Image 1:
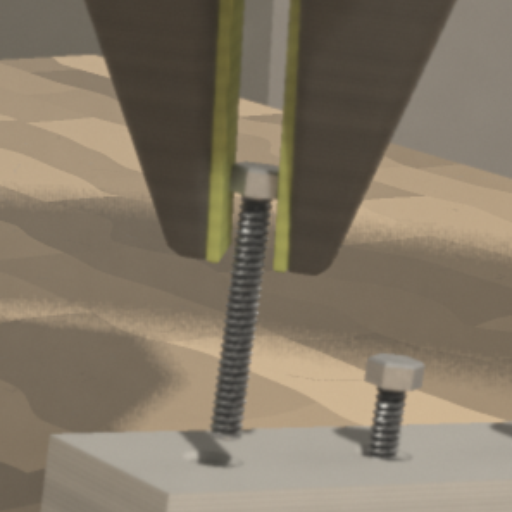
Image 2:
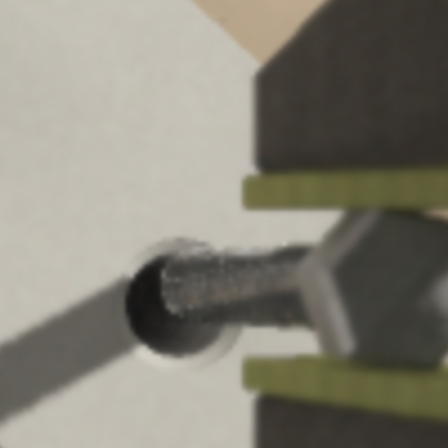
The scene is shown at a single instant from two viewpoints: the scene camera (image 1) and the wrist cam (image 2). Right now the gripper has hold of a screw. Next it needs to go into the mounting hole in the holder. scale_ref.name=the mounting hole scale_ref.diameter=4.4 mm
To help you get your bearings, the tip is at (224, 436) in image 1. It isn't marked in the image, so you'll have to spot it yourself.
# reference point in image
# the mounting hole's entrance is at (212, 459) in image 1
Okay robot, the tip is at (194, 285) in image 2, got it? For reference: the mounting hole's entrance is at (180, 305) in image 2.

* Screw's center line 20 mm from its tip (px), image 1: (254, 213)
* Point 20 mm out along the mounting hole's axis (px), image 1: (242, 236)
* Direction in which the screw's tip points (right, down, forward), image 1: [-0.14, 0.96, 0.25]
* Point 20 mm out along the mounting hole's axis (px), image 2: (337, 312)
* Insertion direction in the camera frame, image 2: [-0.04, 0.03, 1.00]
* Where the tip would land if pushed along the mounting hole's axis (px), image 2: (180, 285)
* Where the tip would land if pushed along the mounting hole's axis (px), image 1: (221, 460)

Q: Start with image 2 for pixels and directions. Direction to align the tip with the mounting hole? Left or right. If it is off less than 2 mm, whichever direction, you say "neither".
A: neither

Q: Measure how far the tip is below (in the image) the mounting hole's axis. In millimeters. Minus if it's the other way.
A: -0.8

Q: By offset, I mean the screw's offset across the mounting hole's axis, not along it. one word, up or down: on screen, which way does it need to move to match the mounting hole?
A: down
